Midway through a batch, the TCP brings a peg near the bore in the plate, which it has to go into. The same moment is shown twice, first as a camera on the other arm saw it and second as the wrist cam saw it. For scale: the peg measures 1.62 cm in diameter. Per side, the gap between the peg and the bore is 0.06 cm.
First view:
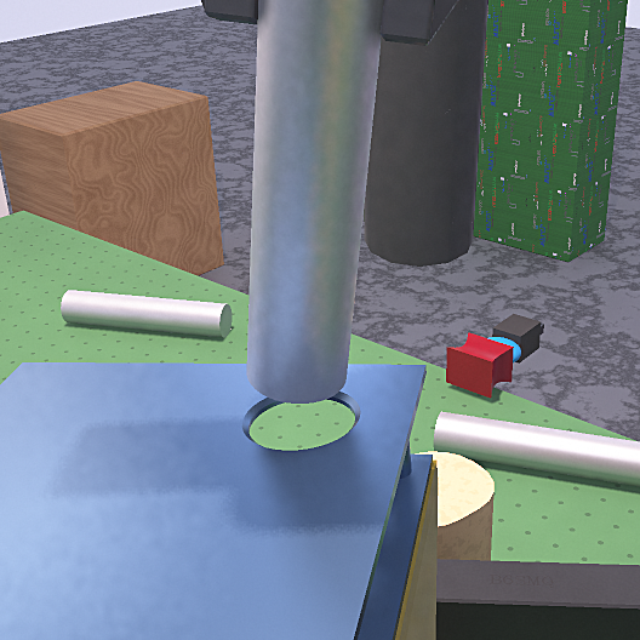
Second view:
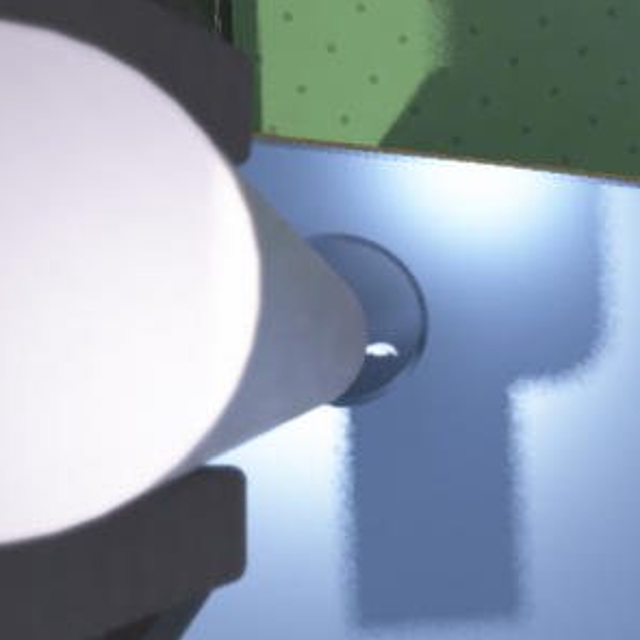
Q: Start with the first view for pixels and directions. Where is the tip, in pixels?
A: [296, 373]

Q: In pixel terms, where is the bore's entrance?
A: [301, 417]

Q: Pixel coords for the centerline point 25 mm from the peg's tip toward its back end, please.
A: [306, 236]

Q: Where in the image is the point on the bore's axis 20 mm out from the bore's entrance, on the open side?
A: [285, 304]

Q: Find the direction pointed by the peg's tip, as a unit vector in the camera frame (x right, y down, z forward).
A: [-0.09, 0.82, 0.56]

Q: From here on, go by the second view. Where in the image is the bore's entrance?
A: [338, 321]

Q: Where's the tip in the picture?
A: [286, 336]

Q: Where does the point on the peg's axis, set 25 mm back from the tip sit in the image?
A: [250, 330]

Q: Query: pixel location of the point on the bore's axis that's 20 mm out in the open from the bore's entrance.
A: [299, 357]

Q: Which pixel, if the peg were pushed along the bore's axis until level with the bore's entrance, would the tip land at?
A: [297, 327]

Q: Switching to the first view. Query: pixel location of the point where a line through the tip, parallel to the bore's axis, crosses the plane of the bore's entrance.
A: [301, 403]

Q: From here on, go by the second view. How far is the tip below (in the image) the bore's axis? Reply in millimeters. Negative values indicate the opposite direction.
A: 0.5

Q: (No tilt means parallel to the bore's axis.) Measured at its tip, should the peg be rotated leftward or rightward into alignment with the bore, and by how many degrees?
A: Rightward, 6°

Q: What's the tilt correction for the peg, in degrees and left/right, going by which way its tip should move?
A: 6° right

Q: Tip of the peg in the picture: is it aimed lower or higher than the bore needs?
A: lower

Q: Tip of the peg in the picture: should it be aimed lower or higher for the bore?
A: higher
